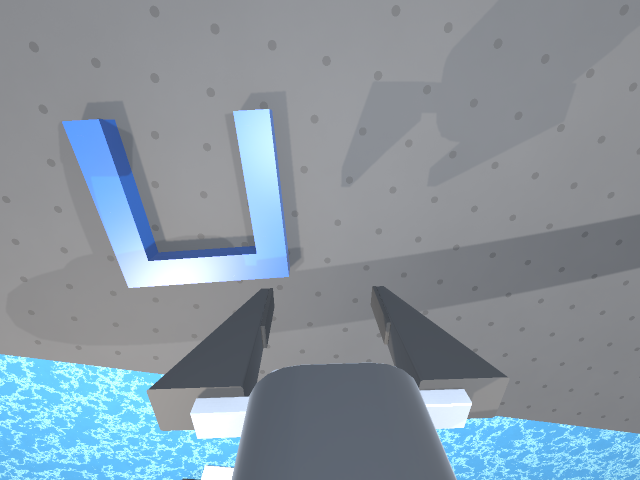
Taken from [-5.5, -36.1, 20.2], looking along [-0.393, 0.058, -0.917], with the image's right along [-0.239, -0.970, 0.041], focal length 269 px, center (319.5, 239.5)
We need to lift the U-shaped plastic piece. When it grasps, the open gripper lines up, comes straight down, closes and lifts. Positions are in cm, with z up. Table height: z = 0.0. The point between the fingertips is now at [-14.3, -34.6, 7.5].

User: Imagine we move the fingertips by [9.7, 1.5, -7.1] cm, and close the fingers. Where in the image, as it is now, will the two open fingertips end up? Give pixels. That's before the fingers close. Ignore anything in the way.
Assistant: [219, 122] and [302, 122]

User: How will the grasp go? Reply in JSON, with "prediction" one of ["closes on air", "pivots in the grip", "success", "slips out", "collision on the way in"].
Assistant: {"prediction": "success"}

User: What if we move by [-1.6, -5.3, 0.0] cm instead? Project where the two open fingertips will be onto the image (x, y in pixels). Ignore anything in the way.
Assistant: [371, 298] and [466, 296]

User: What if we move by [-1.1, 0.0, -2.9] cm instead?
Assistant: [284, 285] and [364, 284]

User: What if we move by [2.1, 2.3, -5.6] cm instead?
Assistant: [243, 235] and [318, 234]

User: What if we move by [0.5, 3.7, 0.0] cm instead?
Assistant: [207, 305] and [305, 303]

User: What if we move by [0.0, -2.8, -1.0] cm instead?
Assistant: [322, 276] and [414, 275]

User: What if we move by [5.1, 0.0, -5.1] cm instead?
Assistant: [259, 190] and [342, 189]

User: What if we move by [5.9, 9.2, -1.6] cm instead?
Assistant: [83, 231] and [185, 230]
